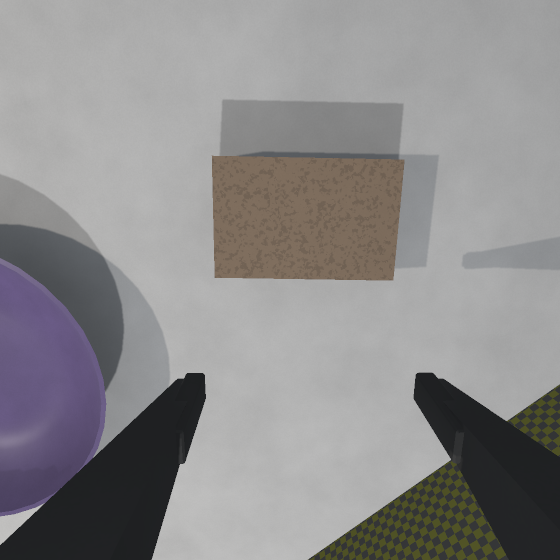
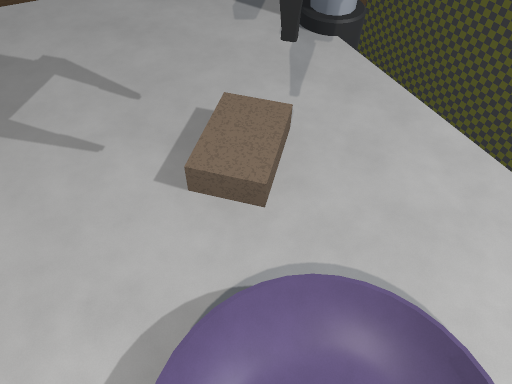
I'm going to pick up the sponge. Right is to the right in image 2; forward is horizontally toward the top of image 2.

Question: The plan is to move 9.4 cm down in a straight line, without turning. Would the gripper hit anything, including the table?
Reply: No.
